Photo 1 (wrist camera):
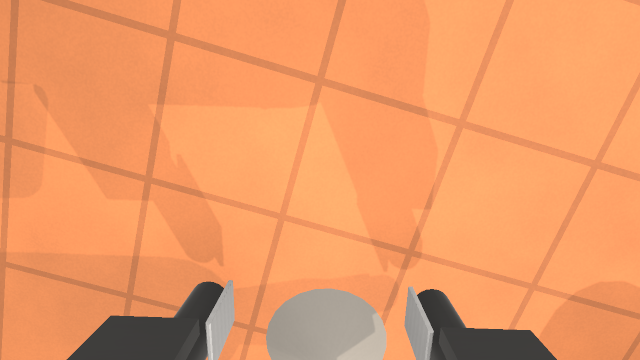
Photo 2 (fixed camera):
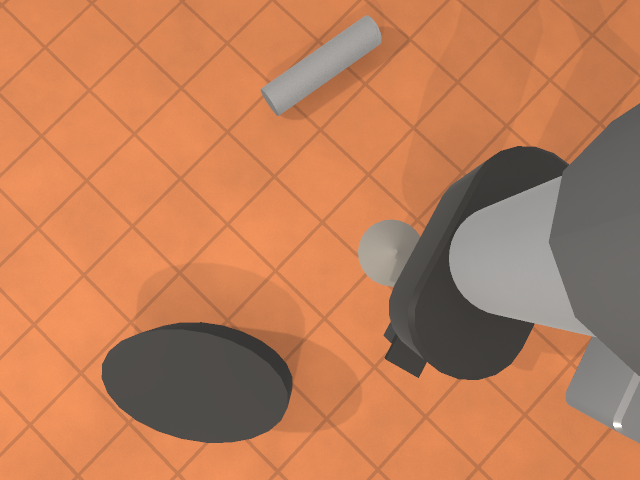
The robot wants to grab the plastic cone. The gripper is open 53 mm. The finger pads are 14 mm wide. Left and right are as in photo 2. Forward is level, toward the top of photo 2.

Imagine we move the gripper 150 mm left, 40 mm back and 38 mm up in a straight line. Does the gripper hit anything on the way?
Yes
